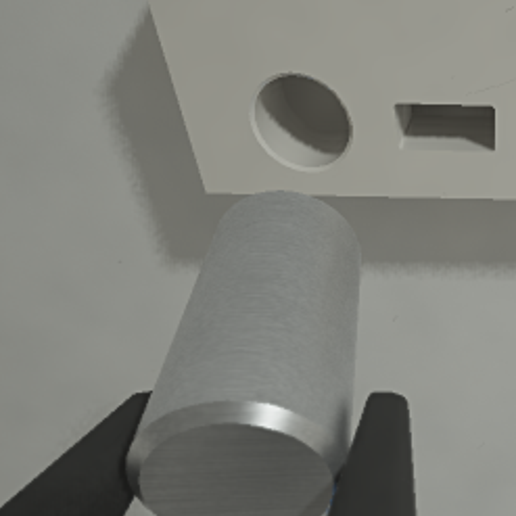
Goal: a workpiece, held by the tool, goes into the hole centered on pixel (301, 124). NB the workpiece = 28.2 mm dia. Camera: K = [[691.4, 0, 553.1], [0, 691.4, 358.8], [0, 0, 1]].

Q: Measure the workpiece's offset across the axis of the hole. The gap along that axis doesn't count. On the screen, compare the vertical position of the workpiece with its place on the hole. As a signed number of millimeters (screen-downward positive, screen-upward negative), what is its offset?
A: -5.3 mm
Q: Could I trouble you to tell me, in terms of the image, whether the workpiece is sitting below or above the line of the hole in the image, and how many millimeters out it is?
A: Above, 5.3 mm
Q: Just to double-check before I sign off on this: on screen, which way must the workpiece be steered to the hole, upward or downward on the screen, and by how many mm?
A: Downward, 5.3 mm
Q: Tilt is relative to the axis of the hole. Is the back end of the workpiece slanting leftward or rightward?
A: It slants rightward.
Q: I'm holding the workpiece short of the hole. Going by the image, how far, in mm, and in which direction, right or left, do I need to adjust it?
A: 20.8 mm, left
